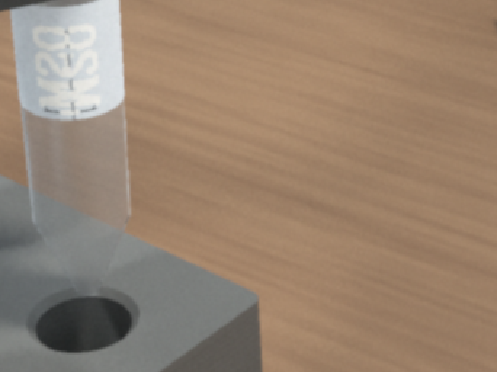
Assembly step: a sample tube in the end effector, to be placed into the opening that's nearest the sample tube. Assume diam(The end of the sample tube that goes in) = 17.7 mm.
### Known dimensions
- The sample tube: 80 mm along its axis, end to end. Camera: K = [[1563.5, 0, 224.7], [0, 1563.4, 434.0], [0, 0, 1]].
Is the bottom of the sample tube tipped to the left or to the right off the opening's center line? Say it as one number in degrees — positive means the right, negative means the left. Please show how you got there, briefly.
Bottom at [87, 288]
50 mm back along its center line: [67, 36]
If it were straight, that would be at [52, 40]
The difference has a component of 15.6 px to the right
At about 6.05 px/mm, that's 15.6 / 6.05 = 2.6 mm
Its top leans asin(2.6 / 50) = 3° that way, so its bottom points to the left
Final answer: -3
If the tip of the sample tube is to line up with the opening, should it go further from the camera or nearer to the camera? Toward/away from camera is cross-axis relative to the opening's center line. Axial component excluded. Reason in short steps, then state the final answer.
Bottom at [87, 288], opening at [82, 318]
Gap along the axis ≈ 4.4 mm
Pushed straight in, it lands at [90, 307]
Its miss has a component of 9.7 px further from the camera
Scale that way ≈ 3.11 px/mm
Offset = 9.7 / 3.11 = 3.1 mm
Final answer: Nearer
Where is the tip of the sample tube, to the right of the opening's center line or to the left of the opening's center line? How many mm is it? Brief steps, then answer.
Bottom at [87, 288], opening at [82, 318]
Gap along the axis ≈ 4.4 mm
Pushed straight in, it lands at [90, 307]
Its miss has a component of 8.8 px to the right
Scale that way ≈ 5.36 px/mm
Offset = 8.8 / 5.36 = 1.6 mm
Final answer: Right, 1.6 mm
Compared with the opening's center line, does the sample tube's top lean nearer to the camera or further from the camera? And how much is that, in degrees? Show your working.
If it were straight, the sample tube would be seen about 56° from end-on
It's seen about 57° from end-on
Its top leans 57 - 56 = 1° further from the camera, so its bottom points nearer to the camera
Final answer: Further, 1°
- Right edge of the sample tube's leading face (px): [99, 287]
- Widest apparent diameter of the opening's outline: 98 px
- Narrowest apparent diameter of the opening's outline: 57 px
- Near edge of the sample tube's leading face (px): [88, 294]
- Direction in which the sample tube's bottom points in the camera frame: [0.01, 0.78, 0.63]
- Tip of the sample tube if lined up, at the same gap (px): [80, 299]
